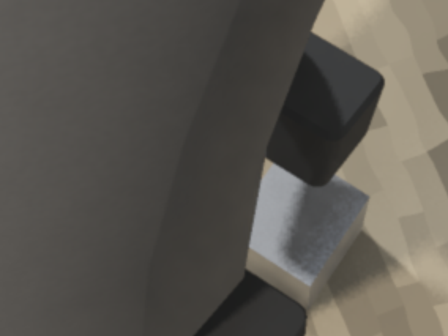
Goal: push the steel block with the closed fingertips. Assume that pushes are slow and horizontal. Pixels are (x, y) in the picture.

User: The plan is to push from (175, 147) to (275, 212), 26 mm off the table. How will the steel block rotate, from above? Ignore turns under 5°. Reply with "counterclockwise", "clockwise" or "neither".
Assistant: neither
